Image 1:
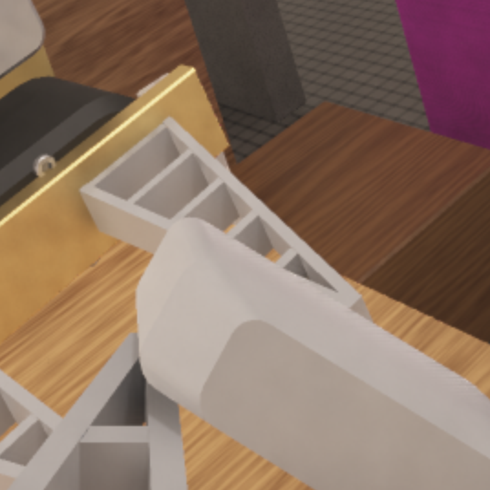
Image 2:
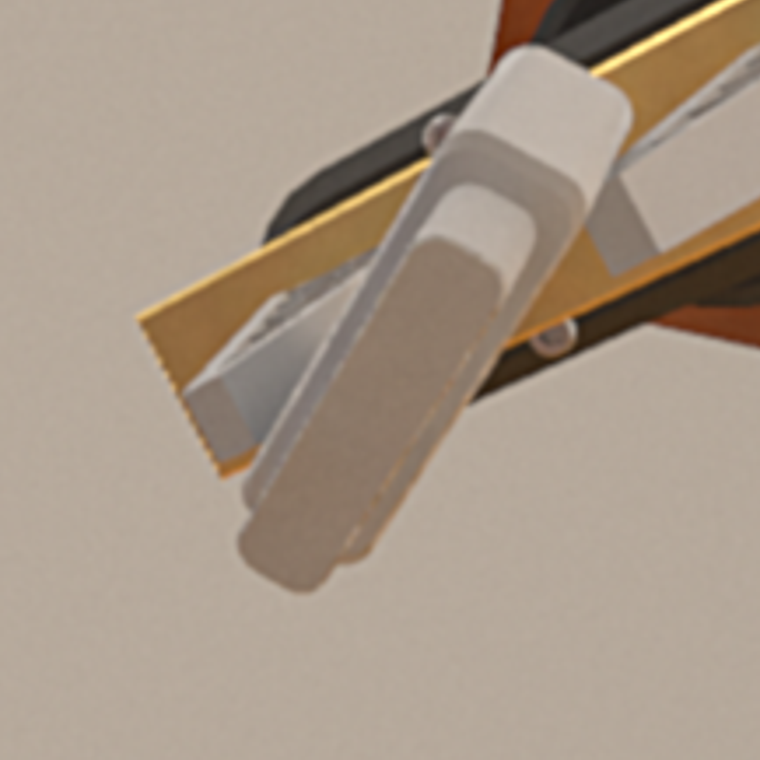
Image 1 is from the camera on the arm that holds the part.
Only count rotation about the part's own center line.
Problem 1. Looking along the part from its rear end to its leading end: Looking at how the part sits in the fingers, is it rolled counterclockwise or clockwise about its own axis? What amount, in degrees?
clockwise, 30.5°

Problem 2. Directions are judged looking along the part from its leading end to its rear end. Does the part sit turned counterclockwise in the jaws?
yes

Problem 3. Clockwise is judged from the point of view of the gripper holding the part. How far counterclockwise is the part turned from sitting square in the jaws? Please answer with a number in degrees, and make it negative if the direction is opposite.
-30.5

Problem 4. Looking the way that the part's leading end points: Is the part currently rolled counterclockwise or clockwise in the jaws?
clockwise
